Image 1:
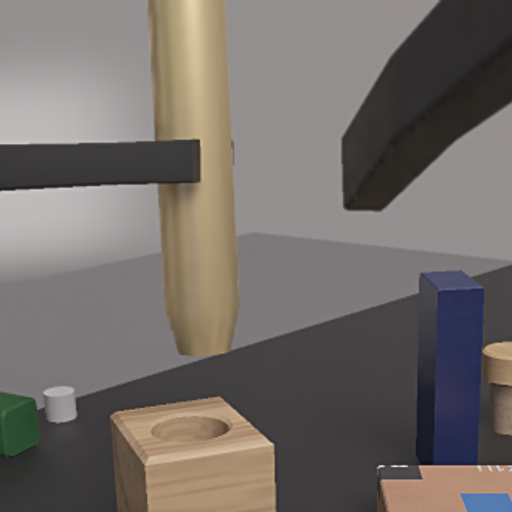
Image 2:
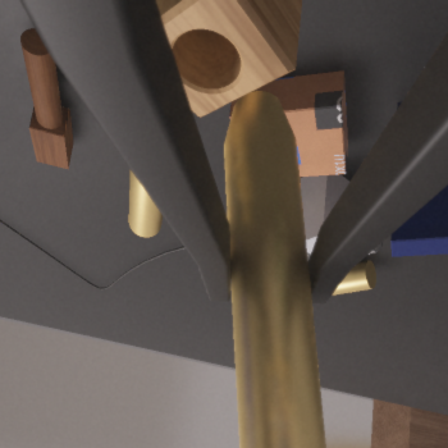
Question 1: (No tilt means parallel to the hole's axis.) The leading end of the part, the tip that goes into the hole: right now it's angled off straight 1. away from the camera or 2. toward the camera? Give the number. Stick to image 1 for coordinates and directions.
2

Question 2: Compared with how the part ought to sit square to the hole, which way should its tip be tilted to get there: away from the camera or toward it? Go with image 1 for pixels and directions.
Away from the camera

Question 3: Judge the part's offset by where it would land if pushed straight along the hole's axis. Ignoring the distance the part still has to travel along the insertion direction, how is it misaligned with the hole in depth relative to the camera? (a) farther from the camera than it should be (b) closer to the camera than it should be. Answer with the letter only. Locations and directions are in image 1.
a

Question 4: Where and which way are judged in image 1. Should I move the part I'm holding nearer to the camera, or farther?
I should move it nearer.

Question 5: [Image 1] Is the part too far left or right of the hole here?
right
